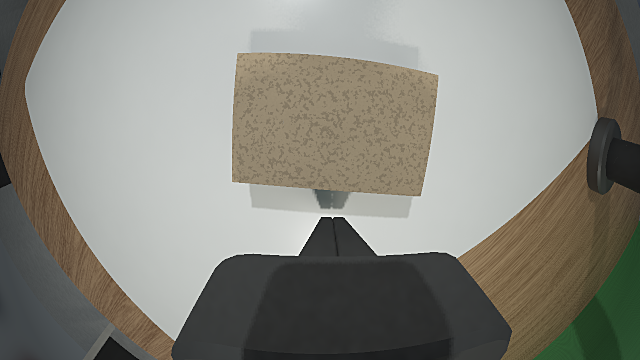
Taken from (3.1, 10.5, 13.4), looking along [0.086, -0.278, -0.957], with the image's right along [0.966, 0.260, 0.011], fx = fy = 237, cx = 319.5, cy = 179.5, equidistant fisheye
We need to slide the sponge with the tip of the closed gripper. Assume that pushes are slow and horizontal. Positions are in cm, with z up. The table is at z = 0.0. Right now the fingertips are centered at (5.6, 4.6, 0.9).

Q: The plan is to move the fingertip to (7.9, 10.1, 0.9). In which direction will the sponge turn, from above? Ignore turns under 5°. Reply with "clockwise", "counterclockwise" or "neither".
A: counterclockwise

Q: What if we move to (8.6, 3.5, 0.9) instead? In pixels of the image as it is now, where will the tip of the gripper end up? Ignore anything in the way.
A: (372, 246)
